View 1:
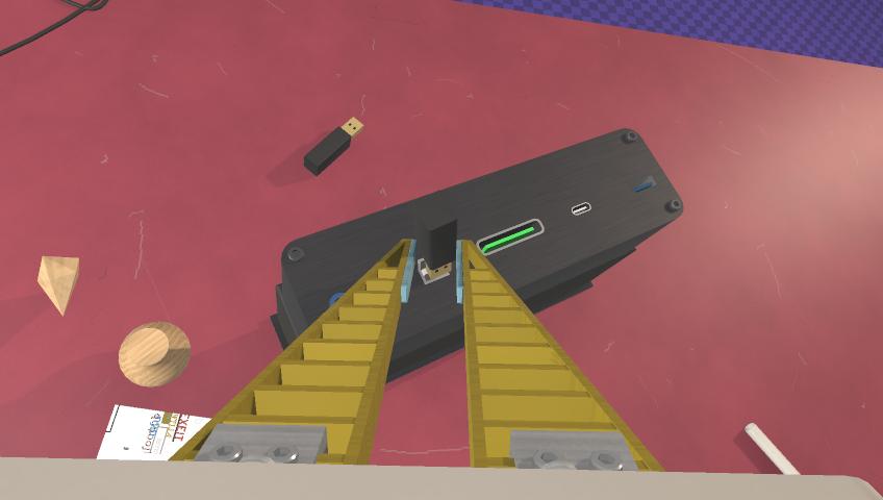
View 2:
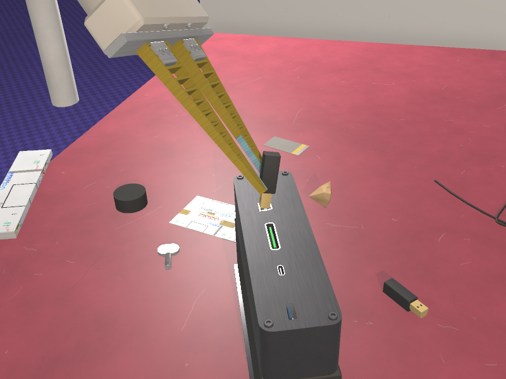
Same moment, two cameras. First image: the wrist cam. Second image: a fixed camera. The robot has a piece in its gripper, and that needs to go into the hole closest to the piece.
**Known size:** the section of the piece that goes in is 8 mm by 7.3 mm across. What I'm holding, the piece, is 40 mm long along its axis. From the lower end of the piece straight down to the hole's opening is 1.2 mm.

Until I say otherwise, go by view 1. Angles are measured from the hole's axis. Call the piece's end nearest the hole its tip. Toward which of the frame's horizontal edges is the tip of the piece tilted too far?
Toward the bottom edge

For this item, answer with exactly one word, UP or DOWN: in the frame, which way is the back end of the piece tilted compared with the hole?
UP

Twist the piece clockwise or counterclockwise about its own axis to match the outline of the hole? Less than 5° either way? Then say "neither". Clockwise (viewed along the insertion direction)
neither

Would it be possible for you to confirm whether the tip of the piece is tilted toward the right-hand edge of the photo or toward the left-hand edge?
It is tilted toward the right-hand edge.

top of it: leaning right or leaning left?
left

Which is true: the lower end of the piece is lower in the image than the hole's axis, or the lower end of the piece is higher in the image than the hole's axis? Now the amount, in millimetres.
0 mm

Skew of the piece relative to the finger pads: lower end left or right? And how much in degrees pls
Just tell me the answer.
0.0°

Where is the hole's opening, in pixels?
(431, 268)

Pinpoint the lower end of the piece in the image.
(436, 267)

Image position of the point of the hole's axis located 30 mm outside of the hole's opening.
(453, 235)

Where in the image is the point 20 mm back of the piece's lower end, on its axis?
(436, 241)

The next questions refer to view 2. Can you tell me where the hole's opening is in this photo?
(265, 206)

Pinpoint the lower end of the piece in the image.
(264, 206)

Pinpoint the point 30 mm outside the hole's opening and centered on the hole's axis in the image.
(264, 171)

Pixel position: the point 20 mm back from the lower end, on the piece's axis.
(268, 180)

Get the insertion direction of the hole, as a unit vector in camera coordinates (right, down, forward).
[0.03, 0.85, 0.53]

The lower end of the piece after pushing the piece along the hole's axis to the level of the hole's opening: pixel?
(264, 207)

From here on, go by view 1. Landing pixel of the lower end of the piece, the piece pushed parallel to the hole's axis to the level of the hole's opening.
(436, 268)
